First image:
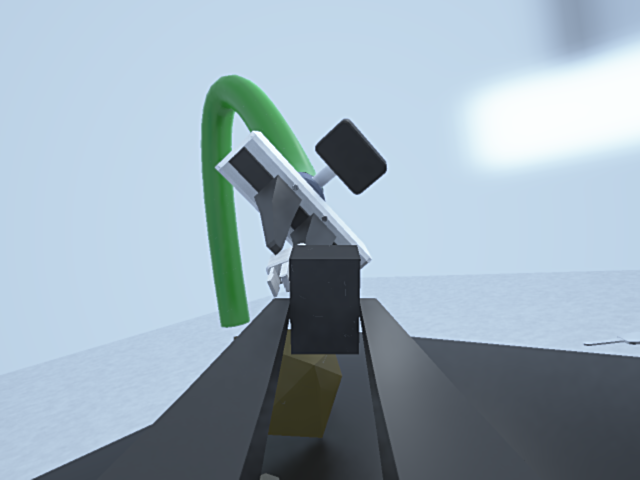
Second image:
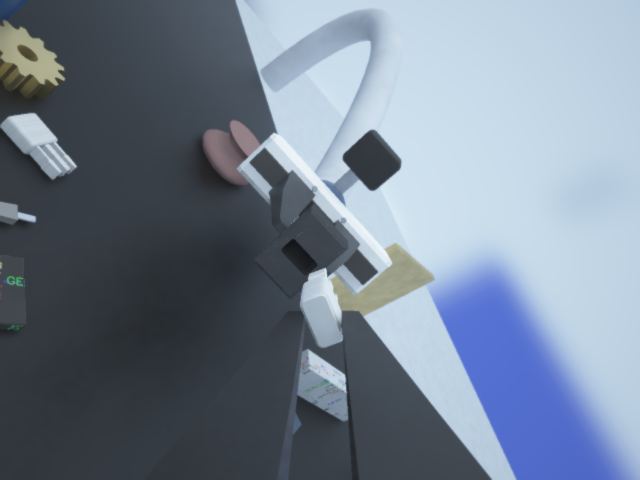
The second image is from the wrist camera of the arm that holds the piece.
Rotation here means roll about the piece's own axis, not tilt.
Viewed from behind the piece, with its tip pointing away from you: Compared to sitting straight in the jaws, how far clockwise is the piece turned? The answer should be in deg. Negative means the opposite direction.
-21

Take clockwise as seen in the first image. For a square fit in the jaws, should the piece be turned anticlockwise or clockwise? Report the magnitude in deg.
Anticlockwise, 21 degrees

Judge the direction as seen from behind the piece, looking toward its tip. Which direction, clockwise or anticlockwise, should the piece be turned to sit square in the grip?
Clockwise

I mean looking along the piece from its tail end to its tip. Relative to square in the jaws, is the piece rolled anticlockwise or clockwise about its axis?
Anticlockwise
